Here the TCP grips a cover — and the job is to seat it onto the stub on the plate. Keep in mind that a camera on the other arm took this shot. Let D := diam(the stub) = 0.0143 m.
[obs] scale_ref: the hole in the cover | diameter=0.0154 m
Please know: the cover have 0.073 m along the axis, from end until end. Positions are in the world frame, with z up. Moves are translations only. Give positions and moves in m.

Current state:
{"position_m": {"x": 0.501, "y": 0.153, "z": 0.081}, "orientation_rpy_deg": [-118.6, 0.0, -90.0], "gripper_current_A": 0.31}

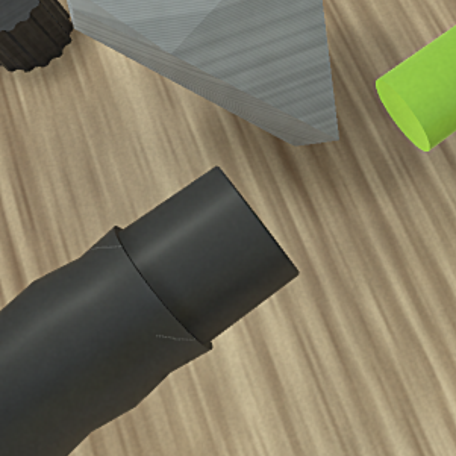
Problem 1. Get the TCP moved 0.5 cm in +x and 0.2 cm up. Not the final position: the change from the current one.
{"x": 0.005, "y": 0.000, "z": 0.002}
